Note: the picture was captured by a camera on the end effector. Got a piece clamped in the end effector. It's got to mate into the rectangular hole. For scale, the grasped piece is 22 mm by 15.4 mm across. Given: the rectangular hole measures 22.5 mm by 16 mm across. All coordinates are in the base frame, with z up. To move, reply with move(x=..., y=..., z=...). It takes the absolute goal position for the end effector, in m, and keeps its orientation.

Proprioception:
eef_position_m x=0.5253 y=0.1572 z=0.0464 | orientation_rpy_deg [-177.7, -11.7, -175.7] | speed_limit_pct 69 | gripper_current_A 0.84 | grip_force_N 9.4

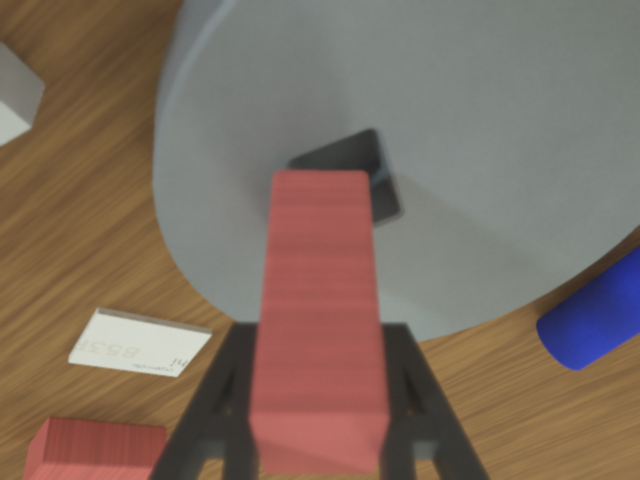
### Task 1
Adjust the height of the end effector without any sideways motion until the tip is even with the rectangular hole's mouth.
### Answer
move(x=0.5253, y=0.1572, z=0.0426)
